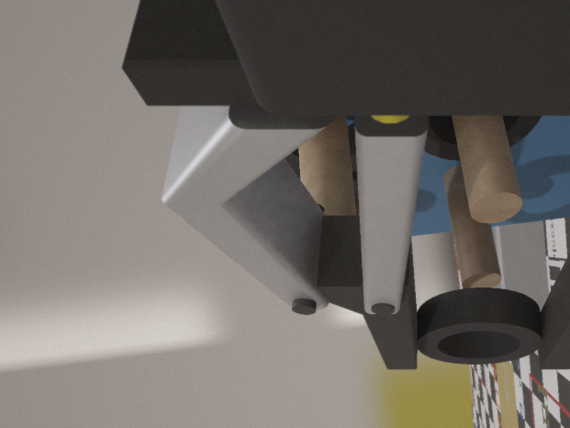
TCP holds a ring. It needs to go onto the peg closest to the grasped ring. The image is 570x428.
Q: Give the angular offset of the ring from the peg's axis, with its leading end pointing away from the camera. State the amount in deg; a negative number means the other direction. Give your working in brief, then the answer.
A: If it were straight, the ring would be seen about 68° from end-on
It's seen about 67° from end-on
Its rear end leans 68 - 67 = 1° towards the camera, so its leading end points away from the camera
Final answer: 1
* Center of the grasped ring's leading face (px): [477, 313]
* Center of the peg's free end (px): [481, 282]
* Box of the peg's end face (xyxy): [461, 272, 501, 291]
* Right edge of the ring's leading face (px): [539, 309]
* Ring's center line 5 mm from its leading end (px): [478, 329]
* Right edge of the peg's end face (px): [501, 278]
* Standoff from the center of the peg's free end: 9.5 mm
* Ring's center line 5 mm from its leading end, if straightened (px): [480, 329]
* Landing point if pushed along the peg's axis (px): [472, 283]
